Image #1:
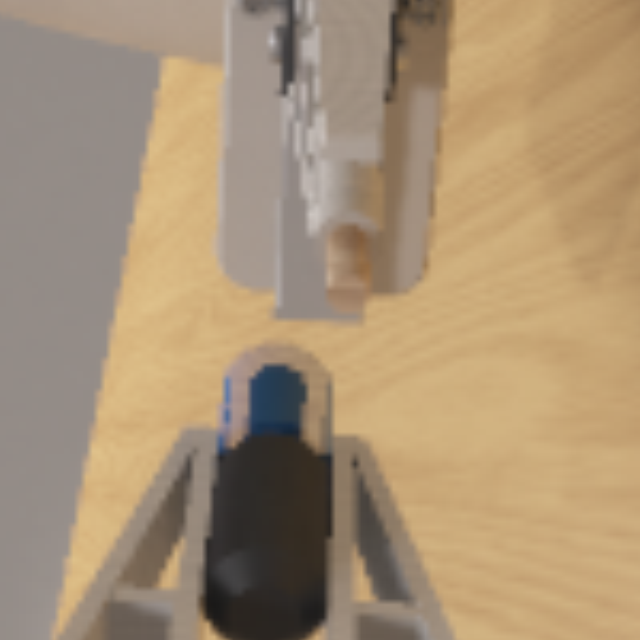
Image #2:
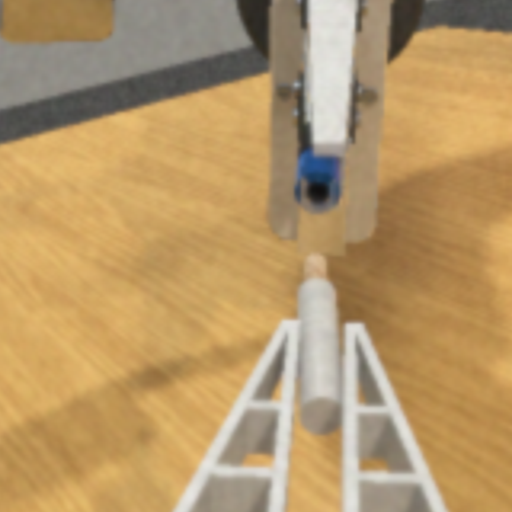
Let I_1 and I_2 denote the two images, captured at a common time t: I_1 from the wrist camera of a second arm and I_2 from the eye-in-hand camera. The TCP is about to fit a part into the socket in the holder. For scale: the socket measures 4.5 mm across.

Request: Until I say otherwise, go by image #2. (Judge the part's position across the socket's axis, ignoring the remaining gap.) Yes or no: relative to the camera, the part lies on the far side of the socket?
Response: Yes
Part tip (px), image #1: [348, 294]
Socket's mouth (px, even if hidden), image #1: [278, 389]
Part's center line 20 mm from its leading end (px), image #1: [347, 210]
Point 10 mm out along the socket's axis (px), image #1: [281, 333]
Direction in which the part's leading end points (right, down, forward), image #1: [-0.01, 0.45, -0.90]
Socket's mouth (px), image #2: [317, 193]
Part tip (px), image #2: [315, 263]
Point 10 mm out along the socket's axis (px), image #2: [316, 214]
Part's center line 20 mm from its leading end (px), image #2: [317, 320]
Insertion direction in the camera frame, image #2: [-0.02, -0.48, 0.88]
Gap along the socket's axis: 18.4 mm
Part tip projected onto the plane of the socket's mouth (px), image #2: [316, 220]
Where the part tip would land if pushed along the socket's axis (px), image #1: [348, 394]
